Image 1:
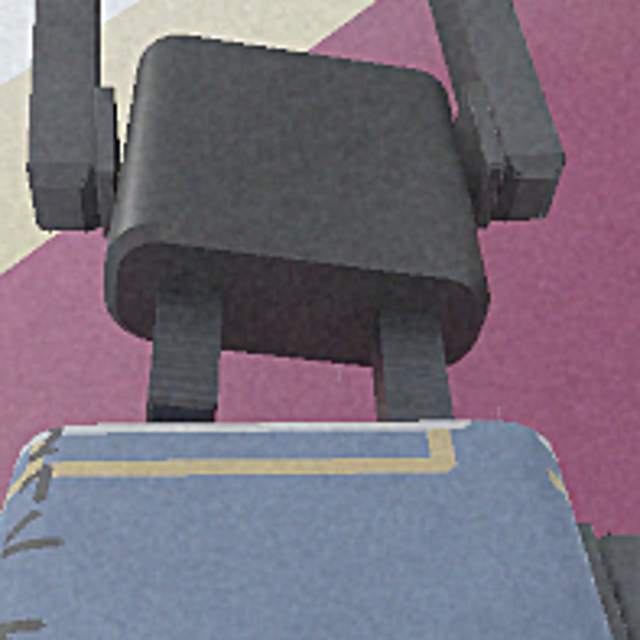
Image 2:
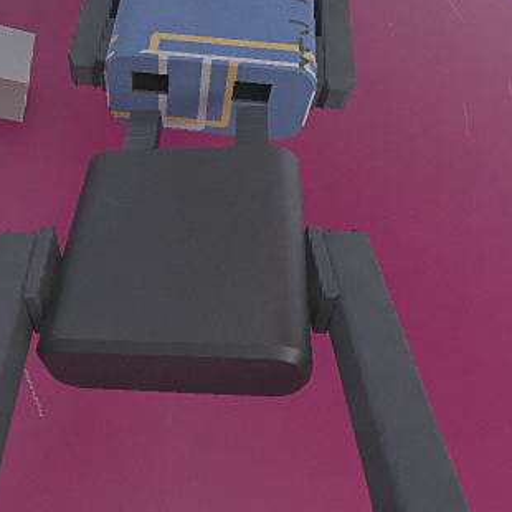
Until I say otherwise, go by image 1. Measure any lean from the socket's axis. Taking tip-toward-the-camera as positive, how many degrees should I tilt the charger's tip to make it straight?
8 degrees
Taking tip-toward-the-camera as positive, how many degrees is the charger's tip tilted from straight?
-8 degrees
